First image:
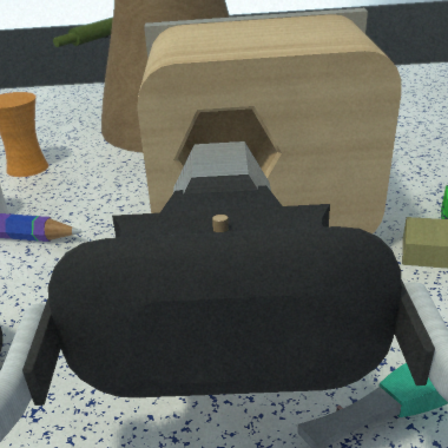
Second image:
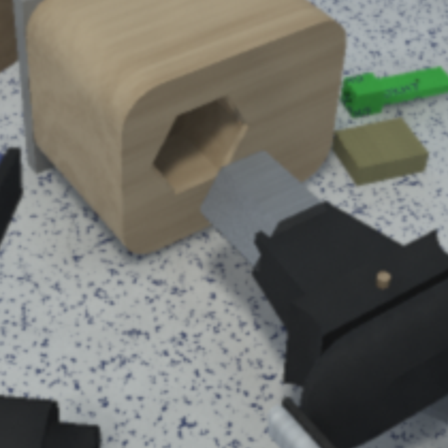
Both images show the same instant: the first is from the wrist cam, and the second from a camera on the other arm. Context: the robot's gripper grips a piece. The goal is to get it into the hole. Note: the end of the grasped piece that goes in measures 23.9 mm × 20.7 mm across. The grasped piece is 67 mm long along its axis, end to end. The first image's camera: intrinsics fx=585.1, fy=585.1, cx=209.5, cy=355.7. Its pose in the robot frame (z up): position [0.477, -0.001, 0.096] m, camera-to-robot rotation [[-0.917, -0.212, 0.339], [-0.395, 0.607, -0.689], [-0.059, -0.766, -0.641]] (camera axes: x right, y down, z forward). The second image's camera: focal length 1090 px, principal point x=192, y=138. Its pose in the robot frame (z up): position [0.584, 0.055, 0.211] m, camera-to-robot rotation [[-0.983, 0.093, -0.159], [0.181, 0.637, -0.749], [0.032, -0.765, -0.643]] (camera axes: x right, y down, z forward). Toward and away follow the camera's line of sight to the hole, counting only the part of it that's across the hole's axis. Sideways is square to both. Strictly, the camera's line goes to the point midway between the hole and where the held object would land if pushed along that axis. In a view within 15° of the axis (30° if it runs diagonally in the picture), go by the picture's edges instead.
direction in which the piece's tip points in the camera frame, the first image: [0.01, -0.62, 0.79]
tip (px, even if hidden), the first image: x=221, y=183
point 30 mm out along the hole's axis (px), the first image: x=232, y=204
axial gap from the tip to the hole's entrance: 19.2 mm
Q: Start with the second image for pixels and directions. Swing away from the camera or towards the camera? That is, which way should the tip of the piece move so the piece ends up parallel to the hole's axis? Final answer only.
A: towards
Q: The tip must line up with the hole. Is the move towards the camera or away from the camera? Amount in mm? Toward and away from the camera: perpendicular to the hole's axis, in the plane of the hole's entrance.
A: away, 1.9 mm
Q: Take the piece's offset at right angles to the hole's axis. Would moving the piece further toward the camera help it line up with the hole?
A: No
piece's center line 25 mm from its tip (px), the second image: x=304, y=253
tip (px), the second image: x=239, y=190
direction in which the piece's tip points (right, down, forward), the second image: [-0.55, -0.52, 0.65]
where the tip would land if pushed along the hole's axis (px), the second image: x=193, y=146
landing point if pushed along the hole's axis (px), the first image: x=219, y=154
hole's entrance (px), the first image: x=227, y=156
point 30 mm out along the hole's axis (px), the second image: x=274, y=216
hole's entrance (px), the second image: x=200, y=145
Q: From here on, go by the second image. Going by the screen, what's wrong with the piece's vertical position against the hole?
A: It's low
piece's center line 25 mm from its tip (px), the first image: x=222, y=227
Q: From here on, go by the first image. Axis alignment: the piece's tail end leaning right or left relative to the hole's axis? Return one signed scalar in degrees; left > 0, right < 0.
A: +1
